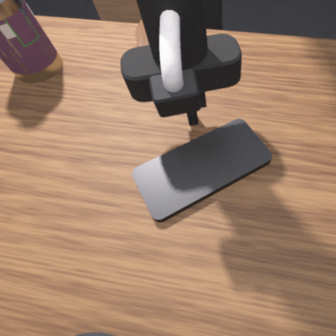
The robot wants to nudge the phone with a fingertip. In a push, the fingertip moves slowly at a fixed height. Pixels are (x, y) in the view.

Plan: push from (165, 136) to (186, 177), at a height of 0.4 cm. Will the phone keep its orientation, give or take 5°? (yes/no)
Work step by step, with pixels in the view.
In the view, it goes mostly down.
The center of mass is at (203, 165).
The push's line passes left of the center of mass.
Pushing down, left of the center of mass, turns it counterclockwise.
Answer: no
